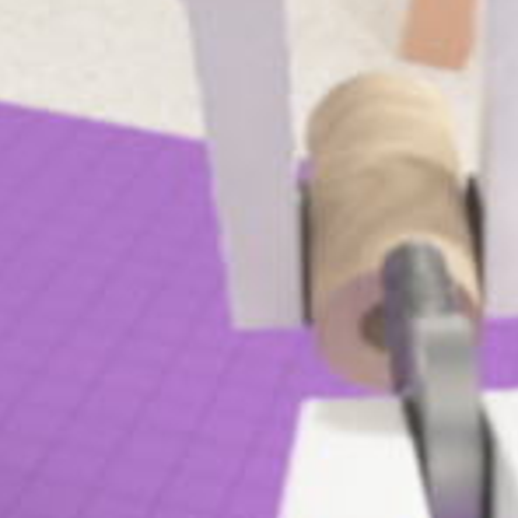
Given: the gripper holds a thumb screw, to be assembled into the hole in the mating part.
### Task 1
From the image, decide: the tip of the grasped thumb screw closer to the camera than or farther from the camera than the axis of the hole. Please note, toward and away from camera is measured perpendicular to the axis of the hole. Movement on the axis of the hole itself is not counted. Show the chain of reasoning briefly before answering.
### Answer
Tip at (413, 269), hole at (397, 331)
Gap along the axis ≈ 3.2 mm
Pushed straight in, it lands at (411, 251)
Its miss has a component of 78.3 px closer to the camera
Scale that way ≈ 6.38 px/mm
Offset = 78.3 / 6.38 = 12.3 mm
Answer: Closer
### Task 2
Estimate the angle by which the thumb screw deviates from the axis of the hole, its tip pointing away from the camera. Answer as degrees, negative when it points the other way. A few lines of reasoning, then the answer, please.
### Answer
Tip at (413, 269)
30 mm back along its center line: (433, 398)
If it were straight, that would be at (433, 461)
The difference has a component of 55.0 px closer to the camera
At about 6.81 px/mm, that's 55.0 / 6.81 = 8.1 mm
Its rear end leans asin(8.1 / 30) = 16° that way, so its tip points farther from the camera
Answer: 16
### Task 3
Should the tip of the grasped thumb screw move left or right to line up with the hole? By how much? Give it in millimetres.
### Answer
Left, 2.6 mm
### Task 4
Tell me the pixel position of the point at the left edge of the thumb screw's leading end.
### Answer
(380, 273)
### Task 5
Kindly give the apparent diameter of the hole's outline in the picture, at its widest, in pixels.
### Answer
74 px
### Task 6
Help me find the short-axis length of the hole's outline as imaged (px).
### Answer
55 px
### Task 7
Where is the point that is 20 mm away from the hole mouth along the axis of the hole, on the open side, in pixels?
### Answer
(408, 450)
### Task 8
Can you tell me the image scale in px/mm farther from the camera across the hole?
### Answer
6.0
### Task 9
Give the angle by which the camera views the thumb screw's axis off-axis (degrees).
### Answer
25 degrees
